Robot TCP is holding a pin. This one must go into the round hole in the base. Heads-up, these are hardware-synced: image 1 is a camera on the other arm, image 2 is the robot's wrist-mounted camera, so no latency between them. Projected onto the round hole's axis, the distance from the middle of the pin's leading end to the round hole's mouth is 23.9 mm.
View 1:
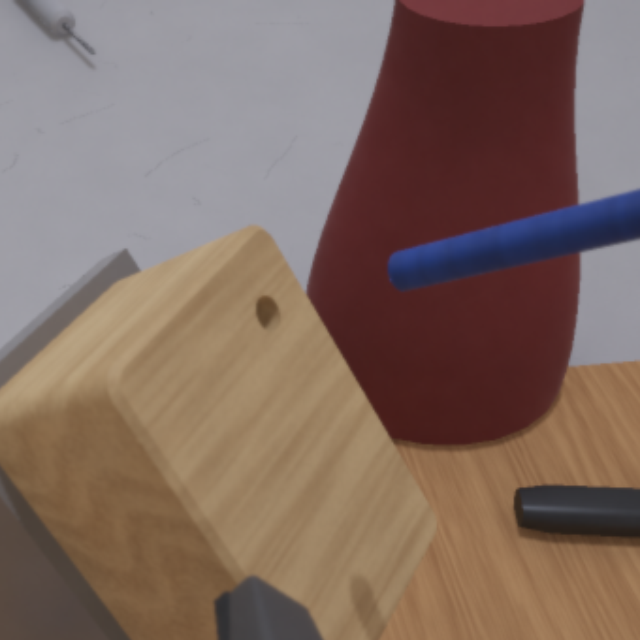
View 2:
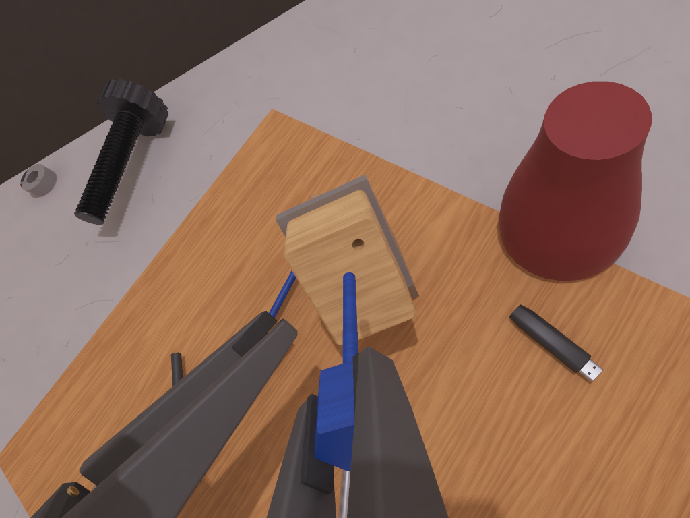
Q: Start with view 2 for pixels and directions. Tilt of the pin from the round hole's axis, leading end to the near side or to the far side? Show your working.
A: If it were straight, the pin would be seen about 32° from end-on
It's seen about 36° from end-on
Its rear end leans 36 - 32 = 4° to the far side, so its leading end points to the near side
=> Near side
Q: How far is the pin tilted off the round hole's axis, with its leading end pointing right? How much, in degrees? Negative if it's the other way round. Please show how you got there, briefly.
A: Leading end at (349, 276)
50 mm back along its center line: (351, 389)
If it were straight, that would be at (364, 379)
The difference has a component of 15.0 px left
At about 3.86 px/mm, that's 15.0 / 3.86 = 3.9 mm
Its rear end leans asin(3.9 / 50) = 4° that way, so its leading end points right
=> 4
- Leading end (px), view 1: (398, 272)
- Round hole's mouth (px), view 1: (268, 313)
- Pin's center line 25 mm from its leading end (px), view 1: (622, 218)
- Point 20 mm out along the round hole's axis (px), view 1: (394, 272)
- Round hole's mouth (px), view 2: (358, 244)
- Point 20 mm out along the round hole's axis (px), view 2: (363, 269)
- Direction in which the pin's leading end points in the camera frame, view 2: [0.00, -0.55, 0.84]
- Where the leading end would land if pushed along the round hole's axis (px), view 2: (344, 246)
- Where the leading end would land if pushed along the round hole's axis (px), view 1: (242, 322)
